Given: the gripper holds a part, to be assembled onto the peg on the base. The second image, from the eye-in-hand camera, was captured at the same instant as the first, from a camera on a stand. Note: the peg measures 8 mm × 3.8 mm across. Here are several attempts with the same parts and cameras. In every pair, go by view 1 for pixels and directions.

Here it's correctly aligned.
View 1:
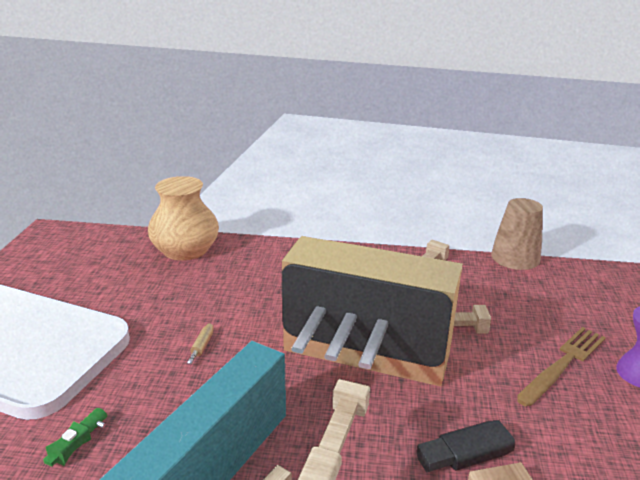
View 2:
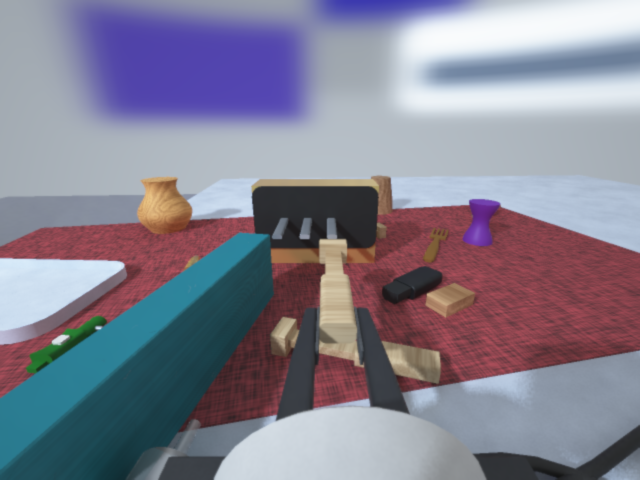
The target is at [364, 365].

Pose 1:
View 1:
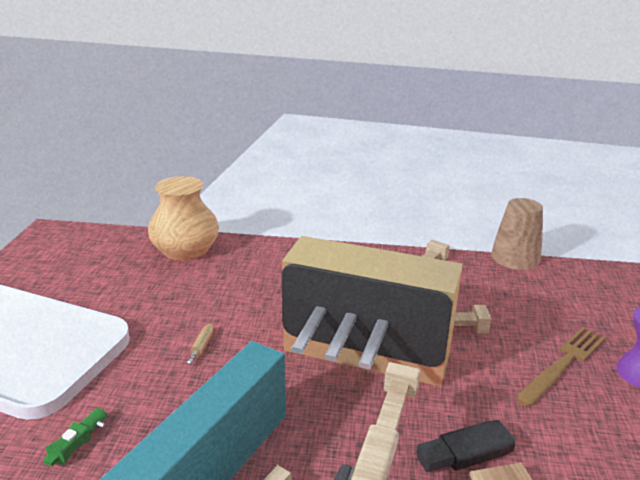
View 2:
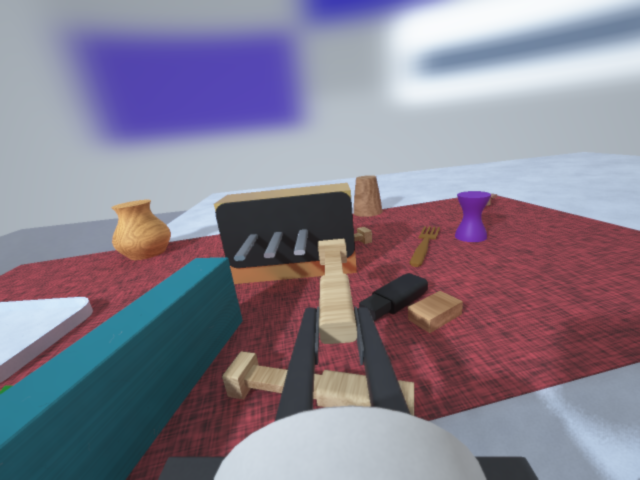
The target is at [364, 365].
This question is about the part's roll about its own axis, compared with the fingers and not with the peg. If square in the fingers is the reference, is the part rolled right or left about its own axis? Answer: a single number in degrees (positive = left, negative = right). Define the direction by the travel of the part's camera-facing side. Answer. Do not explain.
6
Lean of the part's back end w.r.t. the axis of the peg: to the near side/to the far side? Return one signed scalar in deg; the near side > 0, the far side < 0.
0
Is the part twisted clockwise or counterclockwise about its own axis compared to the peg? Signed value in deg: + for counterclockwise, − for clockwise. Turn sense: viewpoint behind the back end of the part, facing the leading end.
0
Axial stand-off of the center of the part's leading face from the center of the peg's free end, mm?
0 mm

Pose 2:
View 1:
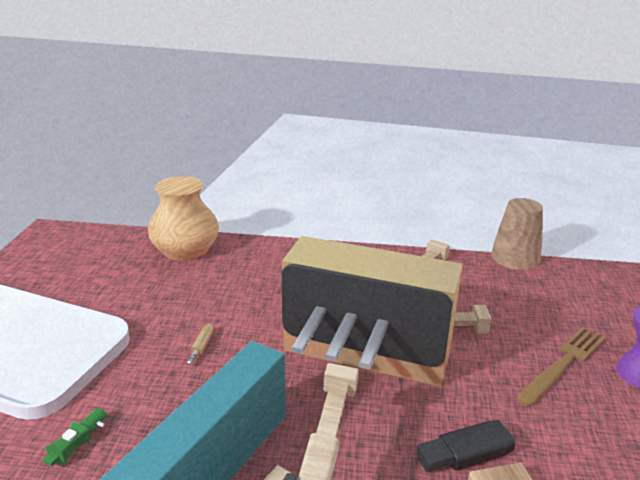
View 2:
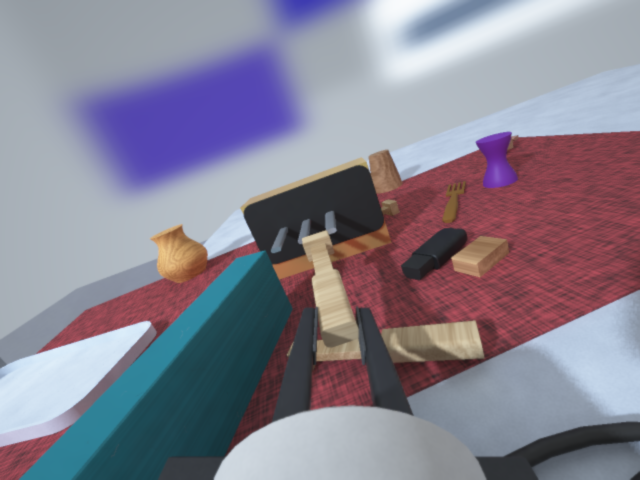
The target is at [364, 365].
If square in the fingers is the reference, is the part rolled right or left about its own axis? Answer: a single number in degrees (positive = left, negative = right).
17
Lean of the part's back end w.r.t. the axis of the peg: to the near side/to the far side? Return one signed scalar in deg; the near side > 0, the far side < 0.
-4
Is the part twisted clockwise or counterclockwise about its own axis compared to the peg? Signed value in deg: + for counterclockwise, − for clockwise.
-3
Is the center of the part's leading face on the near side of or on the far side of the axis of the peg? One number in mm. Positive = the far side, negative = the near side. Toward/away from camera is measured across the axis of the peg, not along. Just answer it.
5
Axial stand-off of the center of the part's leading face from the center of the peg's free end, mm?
9 mm

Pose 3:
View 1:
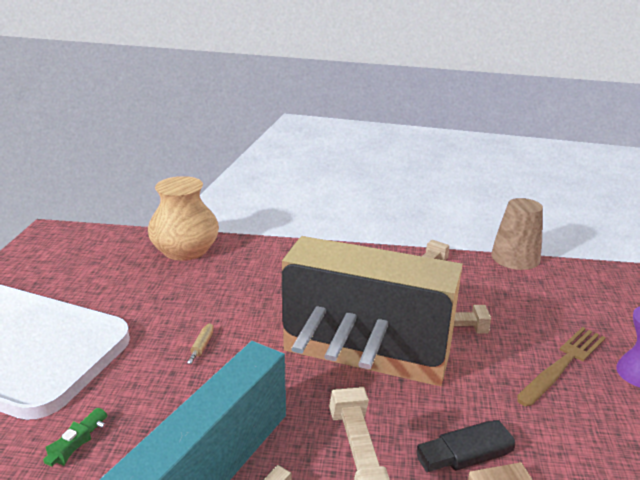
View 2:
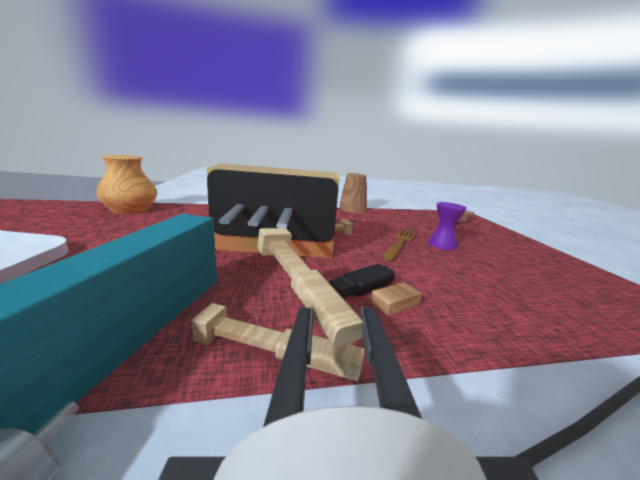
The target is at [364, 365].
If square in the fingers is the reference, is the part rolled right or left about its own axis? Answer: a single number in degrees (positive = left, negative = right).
-13
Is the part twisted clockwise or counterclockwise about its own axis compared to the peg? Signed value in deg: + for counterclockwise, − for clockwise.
-6
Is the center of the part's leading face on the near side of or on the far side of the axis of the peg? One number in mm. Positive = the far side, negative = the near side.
-1
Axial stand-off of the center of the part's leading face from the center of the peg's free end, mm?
31 mm

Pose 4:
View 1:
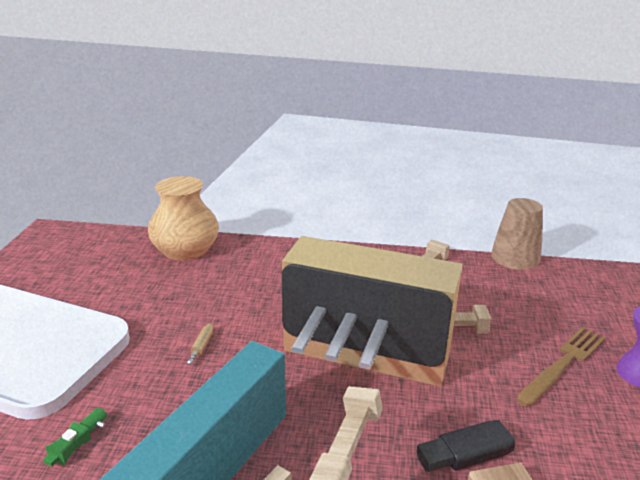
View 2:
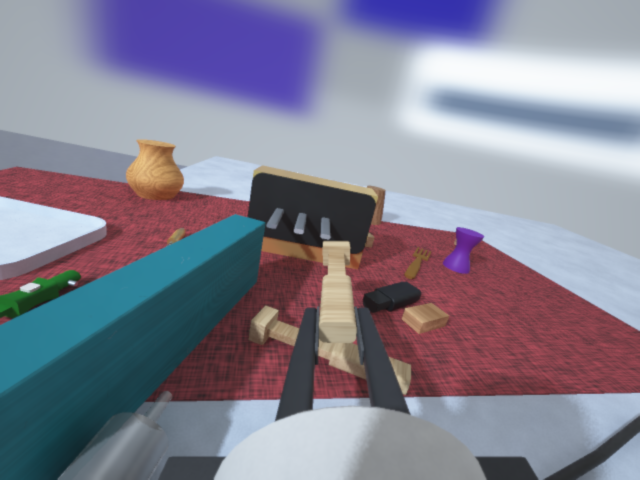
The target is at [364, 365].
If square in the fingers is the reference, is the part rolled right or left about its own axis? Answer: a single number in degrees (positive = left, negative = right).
0
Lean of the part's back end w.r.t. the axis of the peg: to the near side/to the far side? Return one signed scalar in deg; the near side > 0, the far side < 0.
0
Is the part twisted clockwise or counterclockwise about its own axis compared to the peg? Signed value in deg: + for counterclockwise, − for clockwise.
12
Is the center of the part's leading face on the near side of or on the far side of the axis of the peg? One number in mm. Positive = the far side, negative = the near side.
-3
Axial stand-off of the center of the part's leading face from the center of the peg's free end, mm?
27 mm
